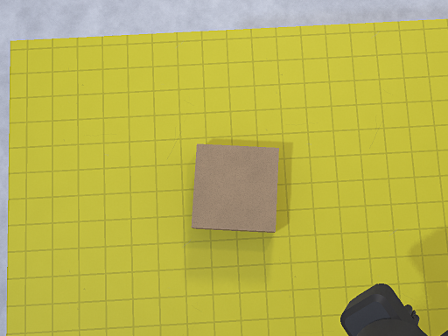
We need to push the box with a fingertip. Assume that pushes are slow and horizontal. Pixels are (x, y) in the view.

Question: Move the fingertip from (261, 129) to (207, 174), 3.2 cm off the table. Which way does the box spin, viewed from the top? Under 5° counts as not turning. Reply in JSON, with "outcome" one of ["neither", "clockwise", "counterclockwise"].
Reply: {"outcome": "counterclockwise"}
